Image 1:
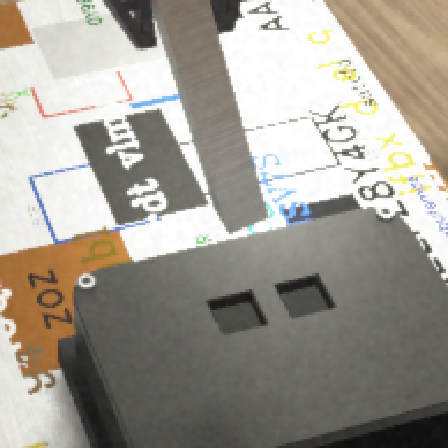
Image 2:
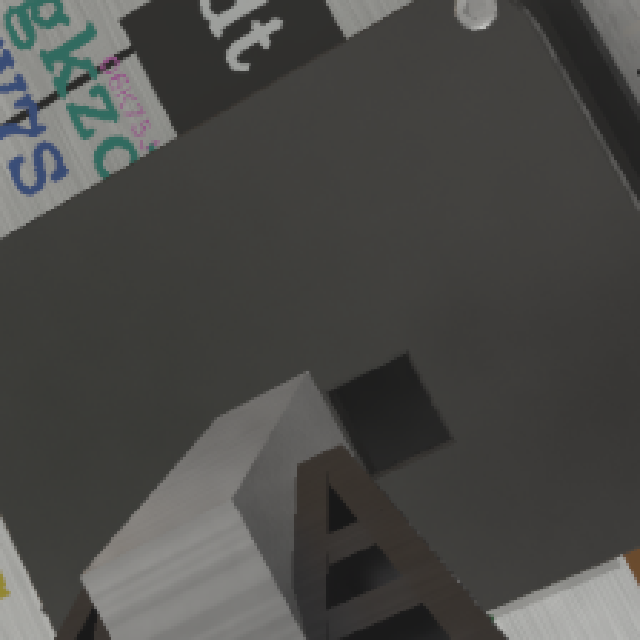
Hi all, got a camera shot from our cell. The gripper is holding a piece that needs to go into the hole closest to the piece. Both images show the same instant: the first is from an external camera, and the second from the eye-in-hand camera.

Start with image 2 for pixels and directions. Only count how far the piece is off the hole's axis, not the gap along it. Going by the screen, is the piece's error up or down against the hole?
The error is up on the screen.
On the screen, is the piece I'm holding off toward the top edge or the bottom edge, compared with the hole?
top
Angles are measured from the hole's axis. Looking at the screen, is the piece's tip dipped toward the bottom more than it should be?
Yes
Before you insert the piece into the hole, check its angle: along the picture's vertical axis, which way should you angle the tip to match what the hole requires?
Up
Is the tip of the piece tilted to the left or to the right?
The tip is tilted to the left.
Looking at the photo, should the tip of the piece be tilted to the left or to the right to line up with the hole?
To the right.
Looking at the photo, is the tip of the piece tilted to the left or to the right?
To the left.
